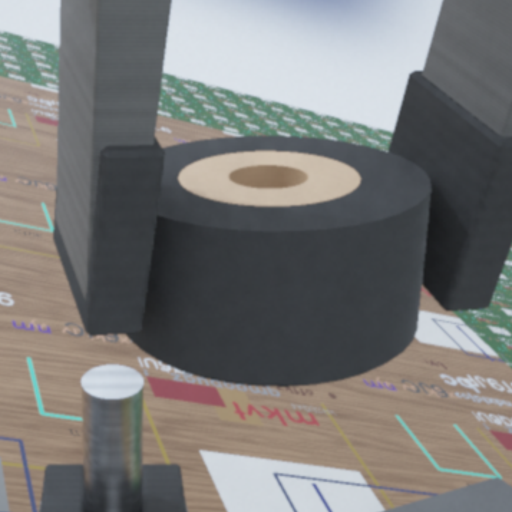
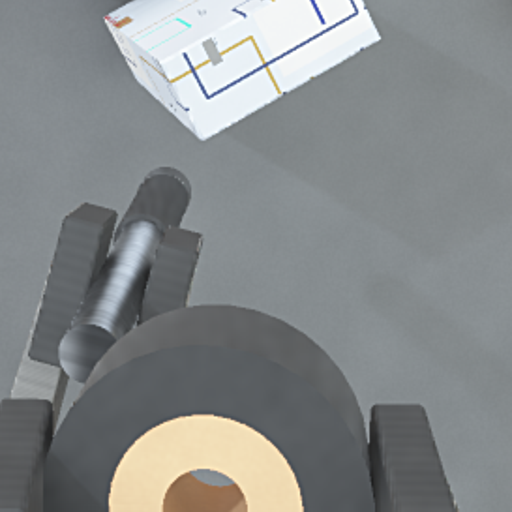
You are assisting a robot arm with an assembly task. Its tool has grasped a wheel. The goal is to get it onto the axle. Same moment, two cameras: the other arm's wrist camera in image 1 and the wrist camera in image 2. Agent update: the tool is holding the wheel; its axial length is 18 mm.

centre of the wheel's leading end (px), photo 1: (264, 316)
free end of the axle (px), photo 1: (112, 381)
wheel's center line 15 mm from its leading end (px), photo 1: (267, 198)
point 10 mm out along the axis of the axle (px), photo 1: (112, 312)
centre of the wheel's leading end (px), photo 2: (218, 449)
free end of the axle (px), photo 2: (89, 354)
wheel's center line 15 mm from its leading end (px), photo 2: (207, 500)
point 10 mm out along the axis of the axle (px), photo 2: (75, 383)
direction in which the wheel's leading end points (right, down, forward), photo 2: [0.11, -0.06, 0.99]
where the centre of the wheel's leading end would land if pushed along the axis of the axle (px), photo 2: (223, 413)
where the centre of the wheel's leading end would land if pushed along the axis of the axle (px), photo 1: (258, 392)
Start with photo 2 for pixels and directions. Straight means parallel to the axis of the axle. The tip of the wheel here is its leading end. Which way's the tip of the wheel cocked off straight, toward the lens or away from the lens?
Away
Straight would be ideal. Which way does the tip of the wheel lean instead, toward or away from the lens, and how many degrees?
Away from the lens, 3.1°
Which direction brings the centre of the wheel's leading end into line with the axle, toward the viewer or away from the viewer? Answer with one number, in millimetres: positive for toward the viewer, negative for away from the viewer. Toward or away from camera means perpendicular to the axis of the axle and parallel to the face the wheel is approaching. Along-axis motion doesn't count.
2.1
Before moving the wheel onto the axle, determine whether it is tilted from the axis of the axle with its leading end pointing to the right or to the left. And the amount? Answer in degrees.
right, 1.9 deg
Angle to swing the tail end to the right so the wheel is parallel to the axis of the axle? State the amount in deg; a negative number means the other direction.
1.9
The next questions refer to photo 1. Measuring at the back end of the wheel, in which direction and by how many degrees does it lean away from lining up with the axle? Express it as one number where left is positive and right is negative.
+2.1°
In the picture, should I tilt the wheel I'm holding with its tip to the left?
Yes
